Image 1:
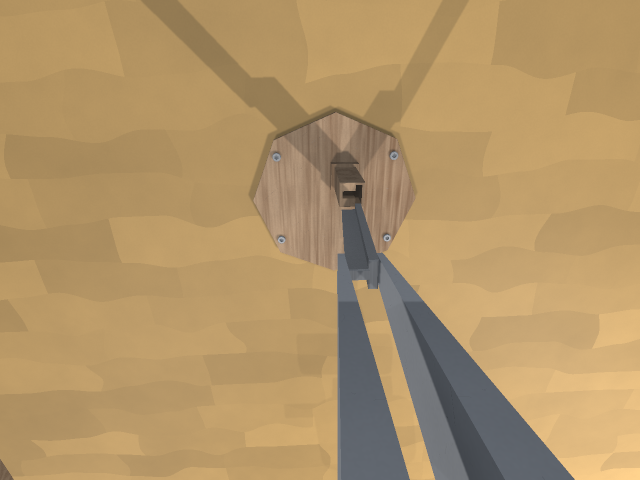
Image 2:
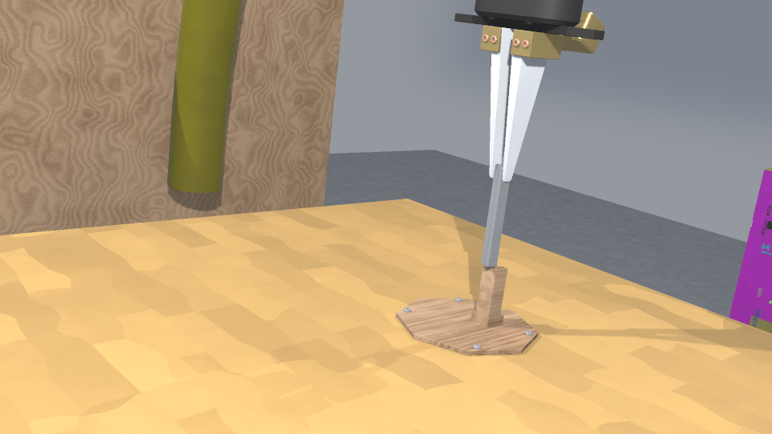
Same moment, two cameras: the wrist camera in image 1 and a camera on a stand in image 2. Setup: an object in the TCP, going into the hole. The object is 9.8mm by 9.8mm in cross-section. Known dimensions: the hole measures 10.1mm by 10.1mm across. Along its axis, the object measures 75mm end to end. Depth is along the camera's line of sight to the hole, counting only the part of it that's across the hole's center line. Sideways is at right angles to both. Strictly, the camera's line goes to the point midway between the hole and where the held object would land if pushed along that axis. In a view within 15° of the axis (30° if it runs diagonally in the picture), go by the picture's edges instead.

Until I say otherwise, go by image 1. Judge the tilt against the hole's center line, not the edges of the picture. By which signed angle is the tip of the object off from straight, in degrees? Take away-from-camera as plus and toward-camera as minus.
+6°

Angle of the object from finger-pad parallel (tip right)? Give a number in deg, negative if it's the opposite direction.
4
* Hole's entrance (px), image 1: [352, 194]
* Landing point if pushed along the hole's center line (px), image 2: [486, 267]

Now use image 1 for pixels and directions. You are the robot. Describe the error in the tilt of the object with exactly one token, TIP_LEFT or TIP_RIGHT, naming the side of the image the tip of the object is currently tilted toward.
TIP_RIGHT
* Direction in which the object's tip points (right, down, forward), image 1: [0.05, -0.33, 0.94]
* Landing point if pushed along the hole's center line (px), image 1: [350, 211]
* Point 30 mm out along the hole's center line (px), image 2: [501, 228]
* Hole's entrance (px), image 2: [495, 266]
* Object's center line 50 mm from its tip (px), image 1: [357, 246]
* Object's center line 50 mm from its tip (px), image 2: [497, 198]

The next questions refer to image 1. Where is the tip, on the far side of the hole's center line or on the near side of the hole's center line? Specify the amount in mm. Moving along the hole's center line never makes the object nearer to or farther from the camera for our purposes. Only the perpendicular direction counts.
Far side, 8.1 mm

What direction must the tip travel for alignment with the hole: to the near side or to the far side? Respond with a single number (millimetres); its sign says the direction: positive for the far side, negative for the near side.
-8.1
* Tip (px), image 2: [487, 265]
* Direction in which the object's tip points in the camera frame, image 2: [-0.13, 0.98, 0.14]
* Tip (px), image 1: [351, 212]
